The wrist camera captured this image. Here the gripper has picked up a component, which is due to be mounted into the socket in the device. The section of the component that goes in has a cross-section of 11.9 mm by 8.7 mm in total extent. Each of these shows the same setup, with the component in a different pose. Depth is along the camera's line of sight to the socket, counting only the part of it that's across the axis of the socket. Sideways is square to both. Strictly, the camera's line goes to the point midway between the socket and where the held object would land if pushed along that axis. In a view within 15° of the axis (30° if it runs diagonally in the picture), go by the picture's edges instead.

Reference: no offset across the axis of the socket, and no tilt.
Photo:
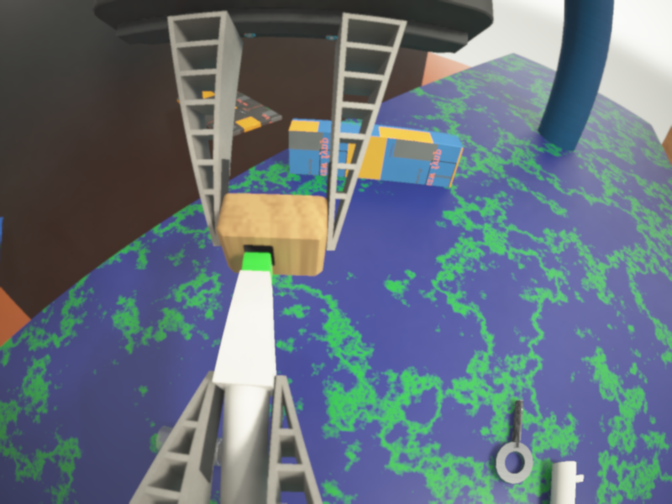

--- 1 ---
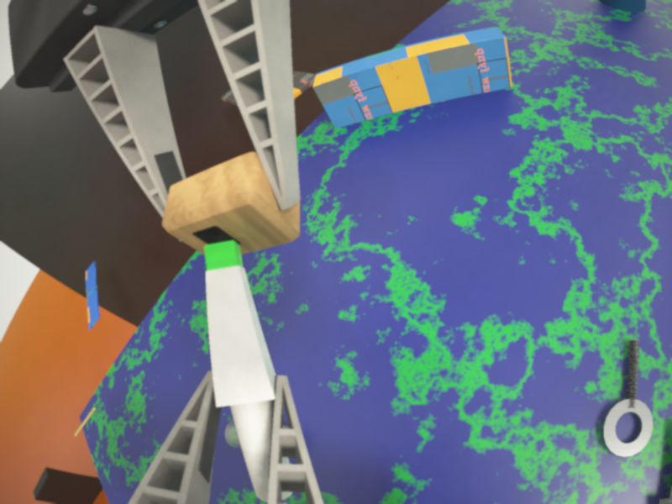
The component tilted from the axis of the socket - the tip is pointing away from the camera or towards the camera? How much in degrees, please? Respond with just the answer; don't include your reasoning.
17° towards

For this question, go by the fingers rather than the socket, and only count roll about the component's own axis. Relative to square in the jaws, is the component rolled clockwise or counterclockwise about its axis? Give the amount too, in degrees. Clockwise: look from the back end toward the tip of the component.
3° clockwise

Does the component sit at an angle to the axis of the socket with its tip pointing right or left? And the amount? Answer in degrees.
14° left

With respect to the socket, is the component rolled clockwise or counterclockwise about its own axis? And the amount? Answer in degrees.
27° clockwise

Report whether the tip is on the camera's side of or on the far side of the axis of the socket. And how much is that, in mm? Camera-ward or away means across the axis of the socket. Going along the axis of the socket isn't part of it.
5.9 mm to the camera's side

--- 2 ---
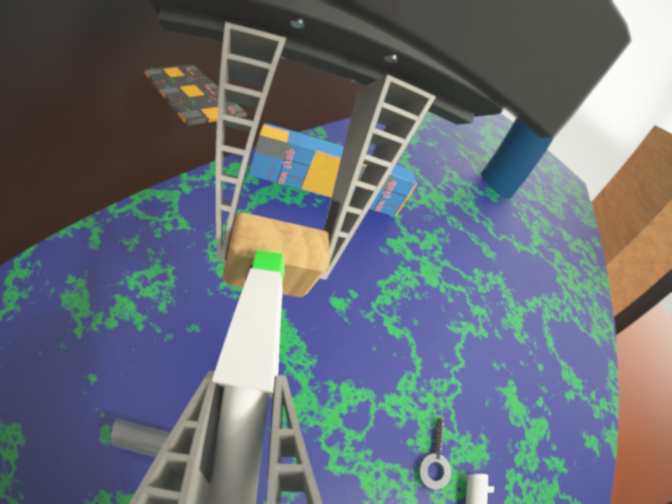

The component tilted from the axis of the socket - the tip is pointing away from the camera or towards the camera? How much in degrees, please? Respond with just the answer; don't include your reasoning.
4° towards

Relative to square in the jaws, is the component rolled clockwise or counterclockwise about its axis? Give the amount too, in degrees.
0°

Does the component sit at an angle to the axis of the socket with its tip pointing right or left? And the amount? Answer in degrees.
5° right

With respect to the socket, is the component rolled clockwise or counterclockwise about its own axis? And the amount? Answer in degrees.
17° counterclockwise

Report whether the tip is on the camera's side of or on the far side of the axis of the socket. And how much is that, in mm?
14.1 mm to the camera's side

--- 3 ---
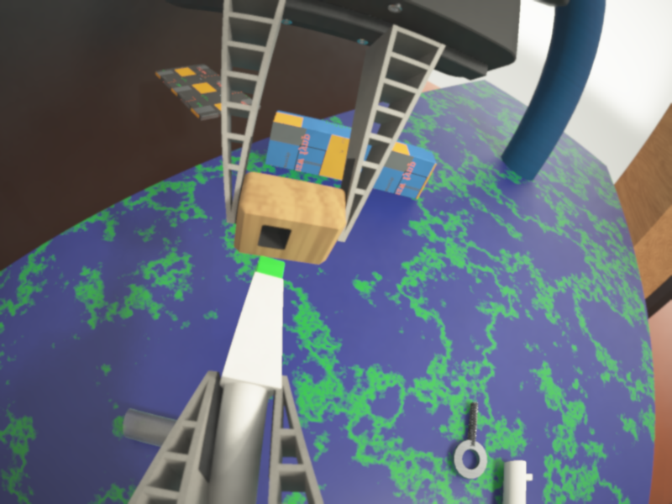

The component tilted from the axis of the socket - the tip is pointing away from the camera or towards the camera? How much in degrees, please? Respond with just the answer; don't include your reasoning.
4° away

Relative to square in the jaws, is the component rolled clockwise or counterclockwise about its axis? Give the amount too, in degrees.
16° clockwise

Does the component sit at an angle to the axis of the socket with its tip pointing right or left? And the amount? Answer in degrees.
5° right

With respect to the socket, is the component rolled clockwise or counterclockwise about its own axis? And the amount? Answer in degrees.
3° clockwise

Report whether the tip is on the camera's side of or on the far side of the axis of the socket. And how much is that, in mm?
6.0 mm to the far side

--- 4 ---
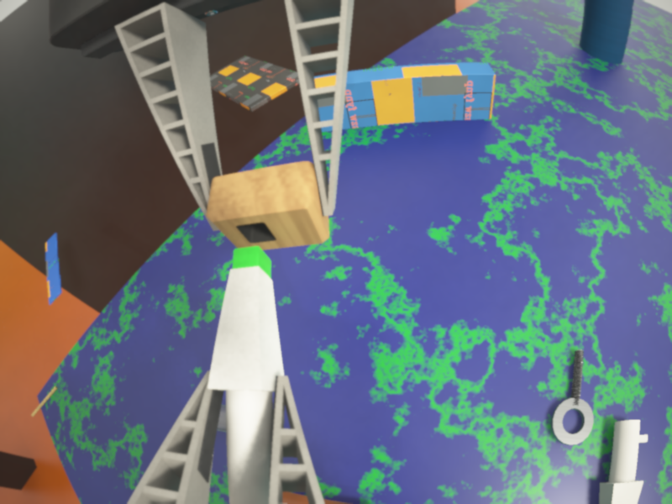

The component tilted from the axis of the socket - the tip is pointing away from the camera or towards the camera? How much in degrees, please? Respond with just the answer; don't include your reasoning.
0°

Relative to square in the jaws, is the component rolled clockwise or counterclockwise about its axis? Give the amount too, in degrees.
15° counterclockwise

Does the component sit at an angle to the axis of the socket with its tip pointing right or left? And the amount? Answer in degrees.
0°

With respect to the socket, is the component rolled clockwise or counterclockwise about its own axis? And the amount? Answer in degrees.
0°

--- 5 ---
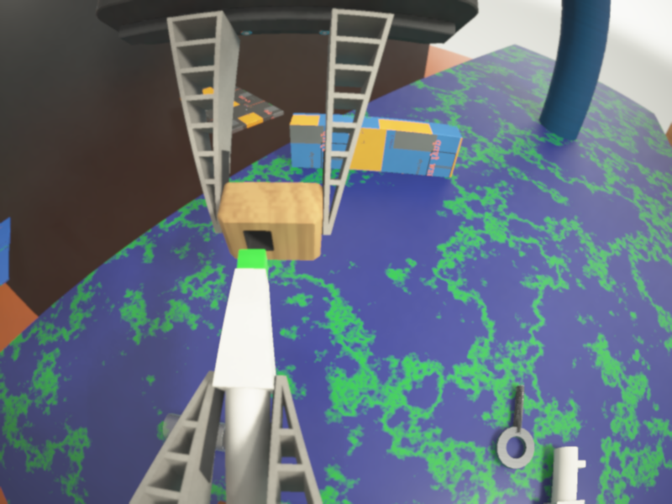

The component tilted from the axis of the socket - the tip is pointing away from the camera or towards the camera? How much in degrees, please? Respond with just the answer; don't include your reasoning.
3° towards

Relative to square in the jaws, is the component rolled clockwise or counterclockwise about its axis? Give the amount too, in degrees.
0°

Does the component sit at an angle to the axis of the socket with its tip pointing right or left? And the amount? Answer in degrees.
2° left

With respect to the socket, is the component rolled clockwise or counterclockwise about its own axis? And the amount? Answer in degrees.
2° clockwise

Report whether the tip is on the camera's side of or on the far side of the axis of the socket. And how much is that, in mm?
5.1 mm to the camera's side
